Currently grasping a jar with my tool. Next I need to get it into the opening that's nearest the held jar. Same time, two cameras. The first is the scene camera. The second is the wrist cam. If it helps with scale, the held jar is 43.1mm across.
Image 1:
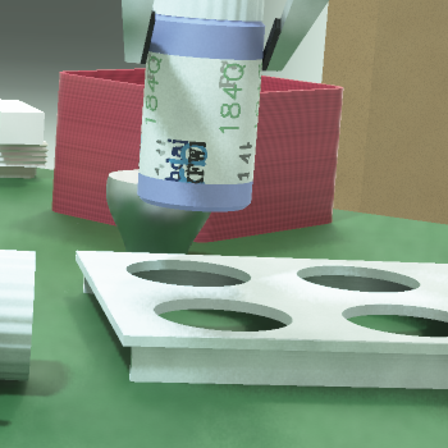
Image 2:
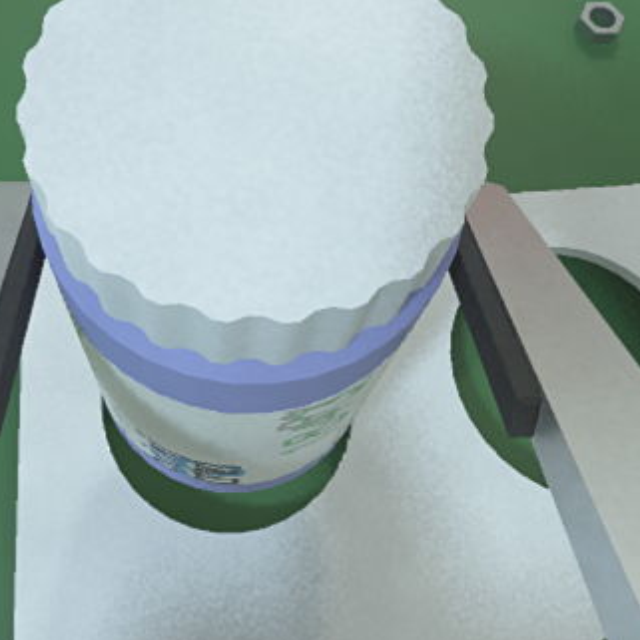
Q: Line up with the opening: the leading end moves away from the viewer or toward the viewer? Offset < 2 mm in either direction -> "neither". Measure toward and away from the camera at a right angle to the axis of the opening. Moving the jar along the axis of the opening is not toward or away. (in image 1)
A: neither
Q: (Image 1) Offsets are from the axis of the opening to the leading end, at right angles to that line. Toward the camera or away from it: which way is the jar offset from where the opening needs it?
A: Away
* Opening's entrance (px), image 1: (188,272)
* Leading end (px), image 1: (193,202)
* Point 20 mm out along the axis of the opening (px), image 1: (192,221)
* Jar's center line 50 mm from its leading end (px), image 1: (203,70)
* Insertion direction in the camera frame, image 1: [-0.07, 0.98, 0.18]
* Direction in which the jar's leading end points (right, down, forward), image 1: [-0.07, 0.98, 0.17]
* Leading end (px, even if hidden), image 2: (231,351)
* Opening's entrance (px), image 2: (227,392)
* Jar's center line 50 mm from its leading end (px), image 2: (241,233)
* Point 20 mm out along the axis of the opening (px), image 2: (229,366)
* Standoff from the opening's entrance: 0.0269 m
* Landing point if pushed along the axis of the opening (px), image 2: (228,389)
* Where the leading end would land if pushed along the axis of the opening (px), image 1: (188,272)
